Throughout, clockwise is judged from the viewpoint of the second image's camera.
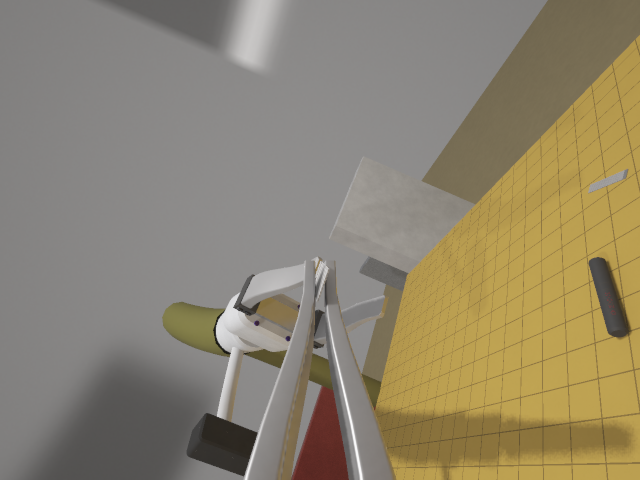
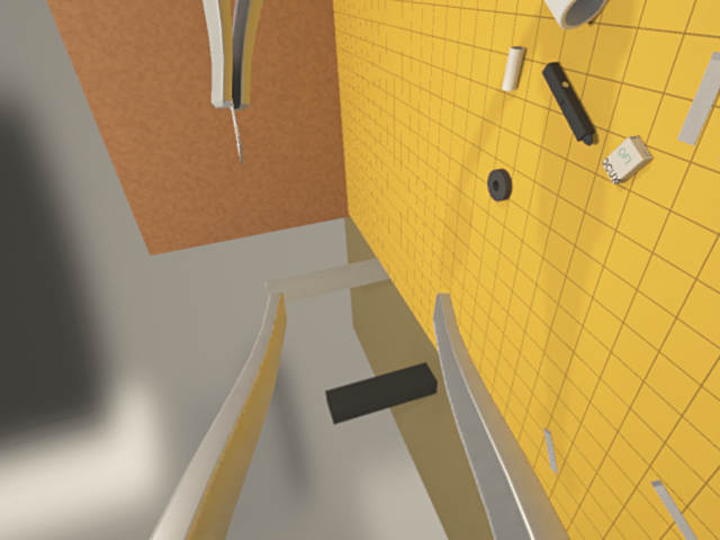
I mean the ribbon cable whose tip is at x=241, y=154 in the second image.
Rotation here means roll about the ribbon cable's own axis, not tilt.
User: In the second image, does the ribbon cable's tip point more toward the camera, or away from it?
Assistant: toward
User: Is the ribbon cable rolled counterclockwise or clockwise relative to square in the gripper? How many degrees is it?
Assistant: counterclockwise, 20°
